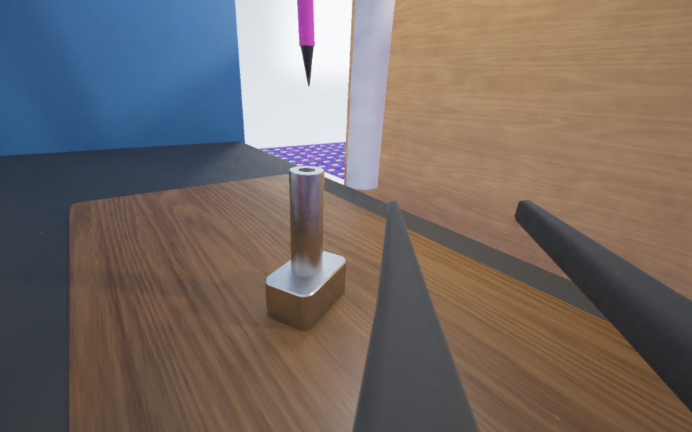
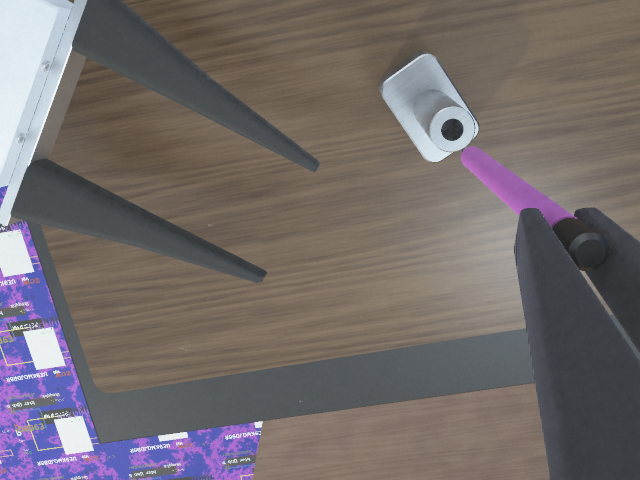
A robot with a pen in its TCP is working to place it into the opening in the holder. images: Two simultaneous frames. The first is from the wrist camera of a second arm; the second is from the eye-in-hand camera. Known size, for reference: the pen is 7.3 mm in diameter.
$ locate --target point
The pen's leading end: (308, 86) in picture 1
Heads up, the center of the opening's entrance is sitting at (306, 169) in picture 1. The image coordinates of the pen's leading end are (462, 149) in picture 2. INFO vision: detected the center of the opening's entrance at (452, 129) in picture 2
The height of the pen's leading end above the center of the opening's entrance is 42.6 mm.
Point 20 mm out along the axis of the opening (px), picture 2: (460, 138)
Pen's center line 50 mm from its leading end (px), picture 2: (493, 174)
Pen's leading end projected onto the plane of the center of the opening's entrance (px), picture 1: (308, 171)
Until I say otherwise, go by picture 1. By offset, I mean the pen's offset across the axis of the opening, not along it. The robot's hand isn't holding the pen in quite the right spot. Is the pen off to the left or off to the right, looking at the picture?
It's off to the right.
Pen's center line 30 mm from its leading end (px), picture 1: (305, 14)
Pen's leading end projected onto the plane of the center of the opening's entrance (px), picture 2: (444, 129)
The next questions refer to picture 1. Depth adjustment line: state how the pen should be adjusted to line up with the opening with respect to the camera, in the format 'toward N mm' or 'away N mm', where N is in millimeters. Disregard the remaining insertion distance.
away 3.1 mm
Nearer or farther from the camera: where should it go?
farther
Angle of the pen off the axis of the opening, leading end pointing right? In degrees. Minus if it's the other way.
3
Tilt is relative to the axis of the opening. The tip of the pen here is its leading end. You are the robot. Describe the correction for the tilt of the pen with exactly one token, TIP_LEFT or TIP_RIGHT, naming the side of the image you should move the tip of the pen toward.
TIP_LEFT
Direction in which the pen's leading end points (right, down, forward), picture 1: [0.00, 0.92, 0.40]
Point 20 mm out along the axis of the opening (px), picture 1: (306, 132)
